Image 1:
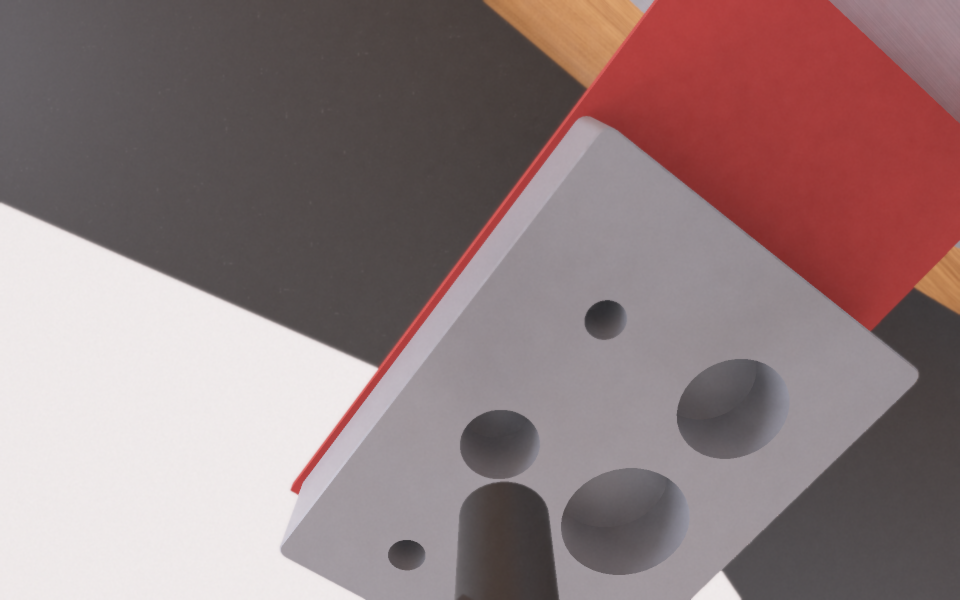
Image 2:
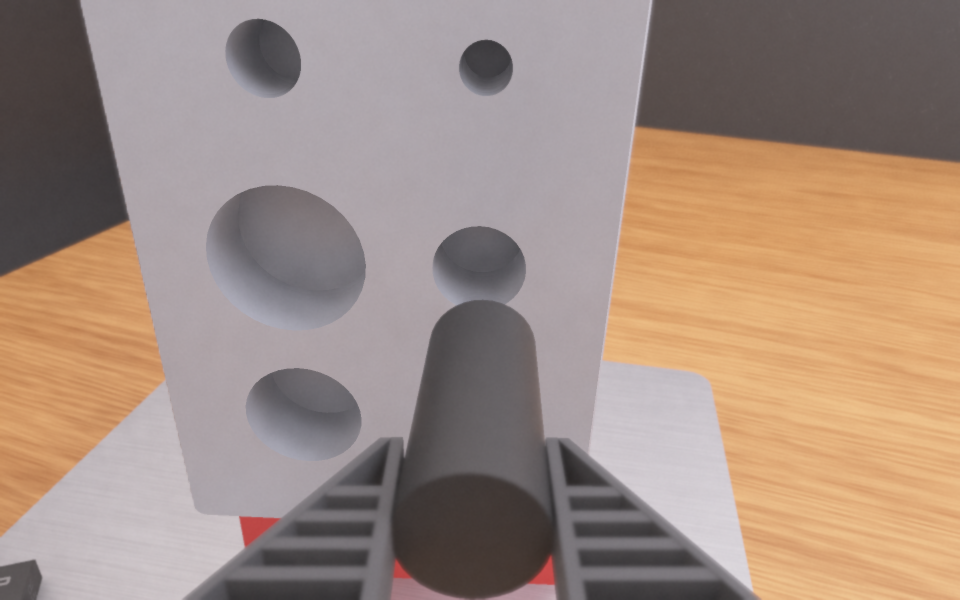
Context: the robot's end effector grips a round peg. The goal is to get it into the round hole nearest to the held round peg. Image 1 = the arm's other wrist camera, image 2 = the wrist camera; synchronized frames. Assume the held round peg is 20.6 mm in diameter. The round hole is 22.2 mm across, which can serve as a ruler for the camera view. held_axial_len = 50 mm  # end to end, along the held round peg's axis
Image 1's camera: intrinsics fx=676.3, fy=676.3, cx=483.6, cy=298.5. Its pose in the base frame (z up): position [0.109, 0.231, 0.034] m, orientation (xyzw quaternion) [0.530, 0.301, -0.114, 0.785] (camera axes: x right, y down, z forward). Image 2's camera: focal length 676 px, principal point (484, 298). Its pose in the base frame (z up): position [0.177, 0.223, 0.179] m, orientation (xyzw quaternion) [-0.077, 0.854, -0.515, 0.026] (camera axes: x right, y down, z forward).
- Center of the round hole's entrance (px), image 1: (499, 445)
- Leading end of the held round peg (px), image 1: (504, 518)
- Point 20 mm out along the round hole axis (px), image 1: (504, 489)
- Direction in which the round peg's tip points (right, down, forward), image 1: [0.01, -0.39, 0.92]
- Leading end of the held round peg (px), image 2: (482, 348)
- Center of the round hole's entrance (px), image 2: (479, 269)
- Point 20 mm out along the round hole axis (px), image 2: (476, 310)
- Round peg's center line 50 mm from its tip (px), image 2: (471, 537)
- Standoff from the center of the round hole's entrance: 33.2 mm
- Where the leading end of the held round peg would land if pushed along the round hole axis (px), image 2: (486, 273)
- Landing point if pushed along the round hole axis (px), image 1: (496, 439)
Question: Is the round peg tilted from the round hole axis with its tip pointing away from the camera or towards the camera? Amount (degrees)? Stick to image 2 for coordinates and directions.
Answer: Away, 4°
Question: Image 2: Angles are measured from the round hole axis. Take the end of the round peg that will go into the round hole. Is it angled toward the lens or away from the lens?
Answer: Away from the lens
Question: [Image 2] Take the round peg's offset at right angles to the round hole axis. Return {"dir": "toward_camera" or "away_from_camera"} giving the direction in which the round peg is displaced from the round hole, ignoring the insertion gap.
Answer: {"dir": "away_from_camera"}
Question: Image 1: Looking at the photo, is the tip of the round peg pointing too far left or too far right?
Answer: It's pointing too far right.
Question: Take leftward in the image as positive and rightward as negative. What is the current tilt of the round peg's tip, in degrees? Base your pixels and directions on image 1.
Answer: -2°
